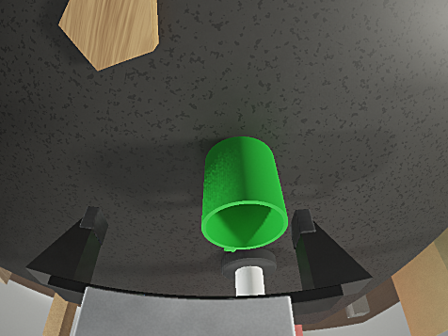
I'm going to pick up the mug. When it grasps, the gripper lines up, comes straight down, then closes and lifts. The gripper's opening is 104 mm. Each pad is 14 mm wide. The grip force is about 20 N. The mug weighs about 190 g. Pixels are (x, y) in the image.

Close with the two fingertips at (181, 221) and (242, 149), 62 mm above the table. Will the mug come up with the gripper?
No.
